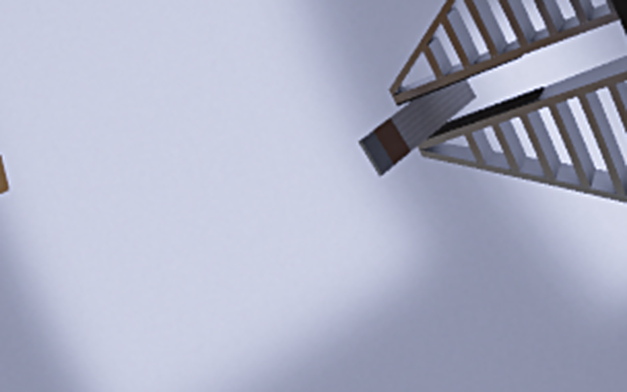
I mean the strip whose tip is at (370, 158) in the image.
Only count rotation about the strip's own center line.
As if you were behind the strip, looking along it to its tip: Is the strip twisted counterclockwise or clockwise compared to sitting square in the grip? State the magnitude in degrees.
clockwise, 7°
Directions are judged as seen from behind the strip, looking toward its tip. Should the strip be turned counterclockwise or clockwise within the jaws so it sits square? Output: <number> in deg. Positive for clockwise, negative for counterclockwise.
-7
